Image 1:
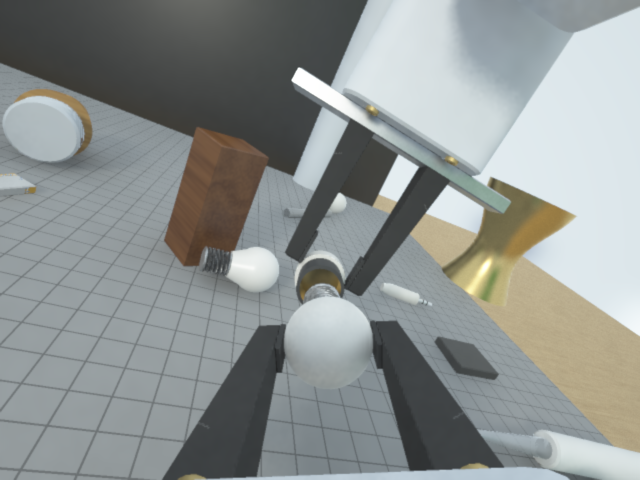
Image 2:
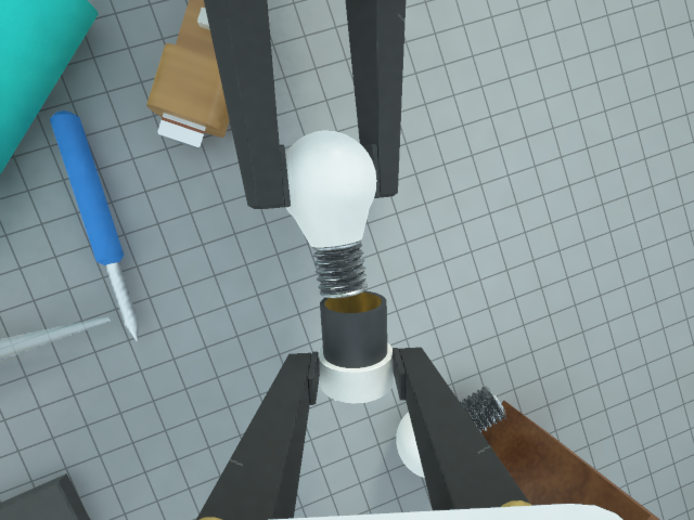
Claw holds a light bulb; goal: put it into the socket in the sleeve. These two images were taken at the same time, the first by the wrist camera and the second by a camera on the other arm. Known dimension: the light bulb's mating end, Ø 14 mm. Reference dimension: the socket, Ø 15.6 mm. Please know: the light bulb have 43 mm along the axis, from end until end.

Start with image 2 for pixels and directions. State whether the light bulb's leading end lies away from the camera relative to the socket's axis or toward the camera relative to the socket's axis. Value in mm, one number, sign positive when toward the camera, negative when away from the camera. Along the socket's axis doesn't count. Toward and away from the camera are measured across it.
-2.9
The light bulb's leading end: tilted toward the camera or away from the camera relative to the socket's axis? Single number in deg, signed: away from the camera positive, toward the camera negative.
-4
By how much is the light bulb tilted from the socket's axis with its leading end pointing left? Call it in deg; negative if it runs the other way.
-5
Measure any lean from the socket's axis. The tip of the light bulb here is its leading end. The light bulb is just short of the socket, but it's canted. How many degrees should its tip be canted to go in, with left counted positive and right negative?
+5°
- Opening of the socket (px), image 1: [320, 289]
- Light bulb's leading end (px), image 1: [322, 300]
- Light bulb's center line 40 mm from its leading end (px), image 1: [331, 361]
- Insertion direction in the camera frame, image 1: [-0.02, -0.14, 0.99]
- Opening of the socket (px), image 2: [353, 301]
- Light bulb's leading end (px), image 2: [343, 291]
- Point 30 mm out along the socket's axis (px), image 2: [348, 190]
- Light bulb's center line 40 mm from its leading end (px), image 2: [321, 142]
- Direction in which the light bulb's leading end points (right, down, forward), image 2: [0.14, 0.97, 0.21]
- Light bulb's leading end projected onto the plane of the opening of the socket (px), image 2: [344, 298]
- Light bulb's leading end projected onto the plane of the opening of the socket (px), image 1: [321, 298]
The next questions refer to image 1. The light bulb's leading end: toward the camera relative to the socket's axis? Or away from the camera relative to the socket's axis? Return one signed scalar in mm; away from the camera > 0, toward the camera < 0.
3.8
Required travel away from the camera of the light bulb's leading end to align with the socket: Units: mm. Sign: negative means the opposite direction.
-3.8
